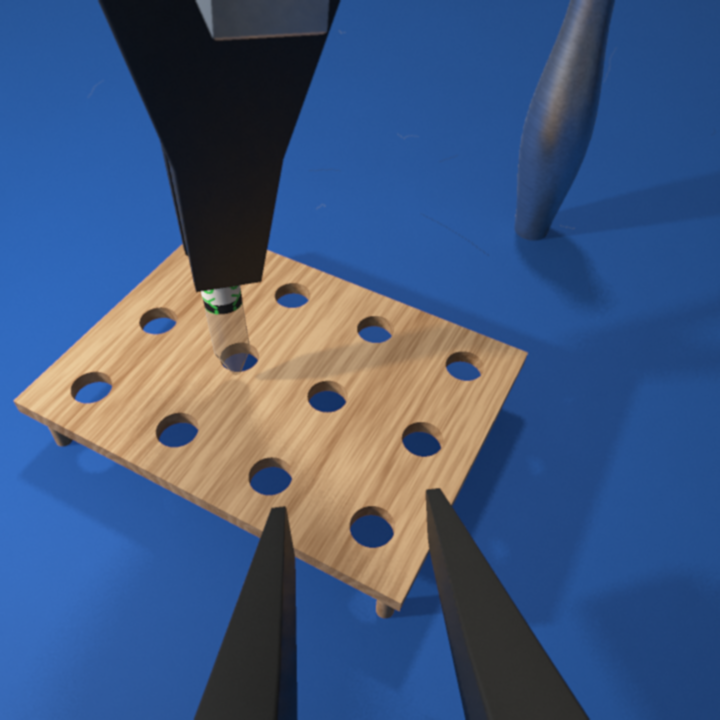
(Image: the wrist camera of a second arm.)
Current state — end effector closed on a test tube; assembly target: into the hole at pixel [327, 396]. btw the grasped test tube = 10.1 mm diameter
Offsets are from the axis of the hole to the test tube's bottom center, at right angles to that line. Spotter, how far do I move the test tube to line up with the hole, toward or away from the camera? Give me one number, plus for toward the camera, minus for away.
+8.8 mm

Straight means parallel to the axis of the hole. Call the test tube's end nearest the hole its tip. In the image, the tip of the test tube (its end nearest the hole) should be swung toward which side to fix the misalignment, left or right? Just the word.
left

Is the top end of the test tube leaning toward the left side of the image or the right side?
Left side

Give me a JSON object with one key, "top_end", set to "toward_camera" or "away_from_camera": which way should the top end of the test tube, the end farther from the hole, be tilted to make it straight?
{"top_end": "toward_camera"}

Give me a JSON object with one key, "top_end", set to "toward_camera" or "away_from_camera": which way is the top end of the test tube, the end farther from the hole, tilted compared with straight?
{"top_end": "away_from_camera"}

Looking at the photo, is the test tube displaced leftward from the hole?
Yes
